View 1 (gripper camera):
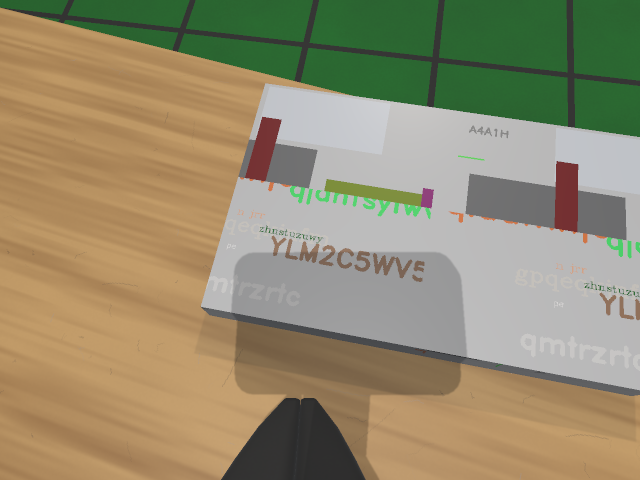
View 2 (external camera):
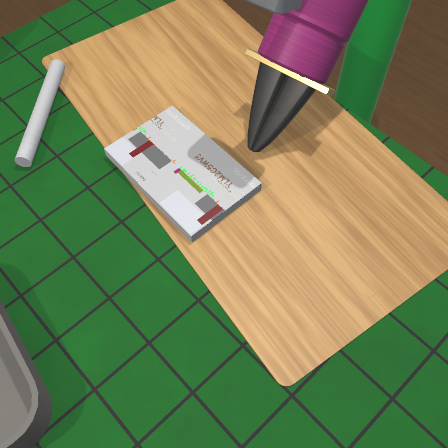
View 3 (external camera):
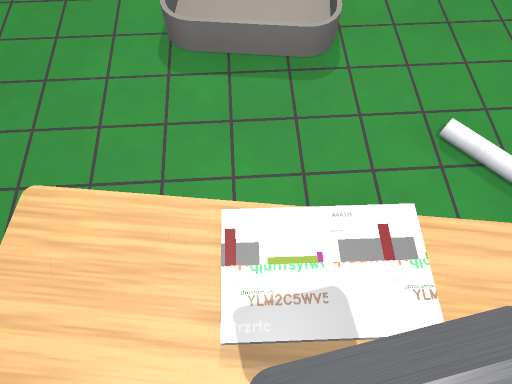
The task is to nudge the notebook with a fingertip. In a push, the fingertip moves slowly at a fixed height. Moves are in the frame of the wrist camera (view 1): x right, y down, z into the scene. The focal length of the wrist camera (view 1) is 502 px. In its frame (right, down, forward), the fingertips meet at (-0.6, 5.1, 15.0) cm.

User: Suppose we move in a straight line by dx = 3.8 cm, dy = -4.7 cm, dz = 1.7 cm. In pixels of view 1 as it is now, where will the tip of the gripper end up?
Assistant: (416, 254)

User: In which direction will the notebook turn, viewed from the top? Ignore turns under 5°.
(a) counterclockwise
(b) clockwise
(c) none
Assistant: c

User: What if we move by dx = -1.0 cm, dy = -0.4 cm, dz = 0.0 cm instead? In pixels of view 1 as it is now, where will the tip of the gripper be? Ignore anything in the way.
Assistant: (266, 399)
